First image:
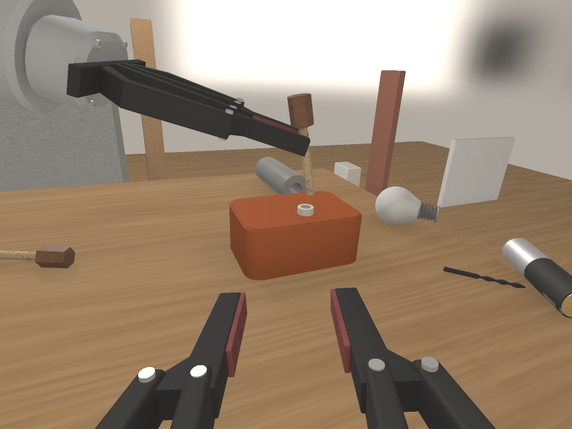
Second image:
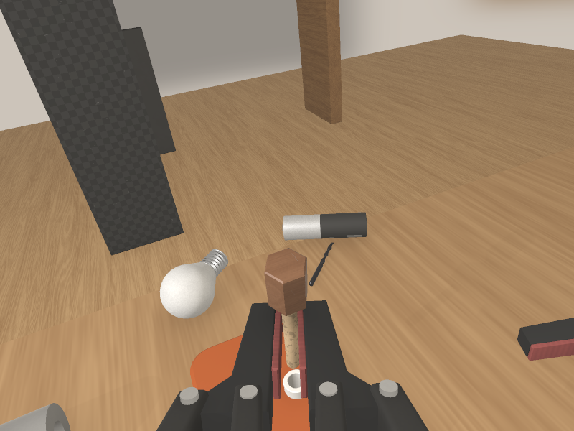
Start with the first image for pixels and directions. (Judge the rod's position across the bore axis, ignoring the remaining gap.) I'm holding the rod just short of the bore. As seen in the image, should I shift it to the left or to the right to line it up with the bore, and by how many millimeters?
To the left, 3 mm

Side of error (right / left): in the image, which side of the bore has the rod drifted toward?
Right

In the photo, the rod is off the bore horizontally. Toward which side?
The right side

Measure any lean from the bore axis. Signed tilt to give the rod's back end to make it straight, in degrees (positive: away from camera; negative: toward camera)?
+4°

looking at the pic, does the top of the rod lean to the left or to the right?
left
